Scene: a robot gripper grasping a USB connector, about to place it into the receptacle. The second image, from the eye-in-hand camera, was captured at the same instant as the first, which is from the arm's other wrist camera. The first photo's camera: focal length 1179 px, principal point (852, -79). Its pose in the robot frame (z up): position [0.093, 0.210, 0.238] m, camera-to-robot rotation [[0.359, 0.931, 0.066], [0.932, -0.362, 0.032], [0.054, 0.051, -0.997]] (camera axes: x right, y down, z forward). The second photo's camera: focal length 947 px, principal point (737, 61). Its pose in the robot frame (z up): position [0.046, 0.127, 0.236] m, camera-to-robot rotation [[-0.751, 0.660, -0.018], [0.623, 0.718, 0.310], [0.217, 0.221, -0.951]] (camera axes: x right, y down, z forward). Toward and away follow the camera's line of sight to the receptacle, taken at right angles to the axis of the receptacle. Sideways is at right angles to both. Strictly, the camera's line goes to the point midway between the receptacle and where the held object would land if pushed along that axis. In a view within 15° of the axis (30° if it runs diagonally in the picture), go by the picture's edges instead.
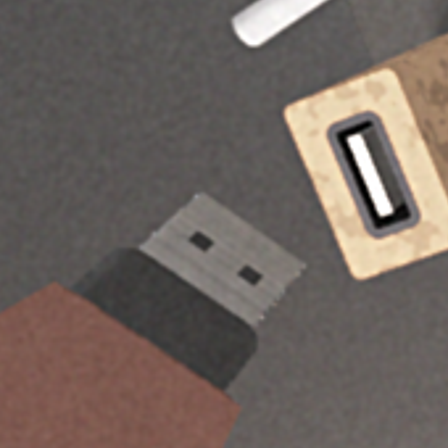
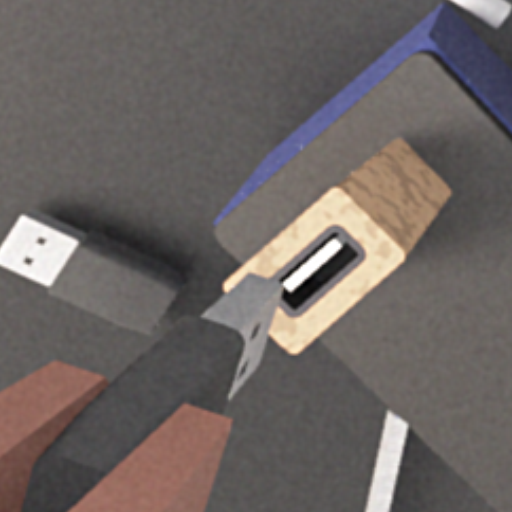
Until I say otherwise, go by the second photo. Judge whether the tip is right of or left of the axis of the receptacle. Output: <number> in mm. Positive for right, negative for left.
0.0

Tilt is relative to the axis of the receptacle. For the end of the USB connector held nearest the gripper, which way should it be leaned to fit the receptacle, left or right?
right

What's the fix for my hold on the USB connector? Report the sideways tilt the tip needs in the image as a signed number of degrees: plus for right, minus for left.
-6°

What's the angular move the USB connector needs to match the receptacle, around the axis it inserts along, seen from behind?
27 degrees clockwise

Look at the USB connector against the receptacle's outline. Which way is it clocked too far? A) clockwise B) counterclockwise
B

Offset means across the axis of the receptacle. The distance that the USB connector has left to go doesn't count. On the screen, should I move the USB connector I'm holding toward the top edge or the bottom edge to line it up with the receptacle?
bottom

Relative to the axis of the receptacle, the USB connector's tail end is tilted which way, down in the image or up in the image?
down

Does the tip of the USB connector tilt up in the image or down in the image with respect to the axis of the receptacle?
up
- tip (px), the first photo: (242, 242)
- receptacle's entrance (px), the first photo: (373, 175)
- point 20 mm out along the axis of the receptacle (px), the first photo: (273, 239)
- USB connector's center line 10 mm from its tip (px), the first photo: (186, 301)
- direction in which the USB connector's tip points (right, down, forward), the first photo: [-0.01, -0.25, 0.97]
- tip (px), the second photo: (254, 318)
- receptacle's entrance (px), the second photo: (315, 271)
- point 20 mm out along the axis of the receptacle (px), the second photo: (262, 324)
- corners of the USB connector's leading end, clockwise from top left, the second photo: (248, 269), (286, 282), (258, 365), (222, 353)
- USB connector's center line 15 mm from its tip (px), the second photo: (184, 392)
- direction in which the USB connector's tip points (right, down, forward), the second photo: [-0.01, -0.25, 0.97]
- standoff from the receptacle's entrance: 22.5 mm
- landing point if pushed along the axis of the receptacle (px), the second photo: (314, 259)
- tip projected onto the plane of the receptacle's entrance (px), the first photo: (359, 169)

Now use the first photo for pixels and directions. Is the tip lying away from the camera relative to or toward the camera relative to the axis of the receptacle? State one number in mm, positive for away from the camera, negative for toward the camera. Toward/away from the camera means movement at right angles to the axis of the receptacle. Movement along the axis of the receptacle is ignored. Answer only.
+1.1

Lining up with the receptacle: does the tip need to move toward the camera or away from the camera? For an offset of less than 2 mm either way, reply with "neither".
neither

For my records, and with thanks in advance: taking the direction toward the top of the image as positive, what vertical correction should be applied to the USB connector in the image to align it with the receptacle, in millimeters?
-1.4 mm

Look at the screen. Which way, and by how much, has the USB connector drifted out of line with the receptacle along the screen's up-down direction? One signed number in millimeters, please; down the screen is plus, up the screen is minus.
-1.4 mm
